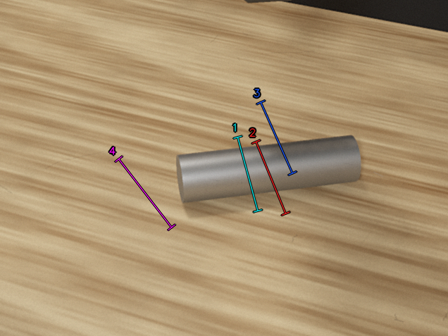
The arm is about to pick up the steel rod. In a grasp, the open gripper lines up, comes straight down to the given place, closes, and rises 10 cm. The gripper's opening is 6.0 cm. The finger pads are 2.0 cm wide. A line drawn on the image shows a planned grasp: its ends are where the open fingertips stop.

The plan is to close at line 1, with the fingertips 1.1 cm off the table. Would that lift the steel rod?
Yes.
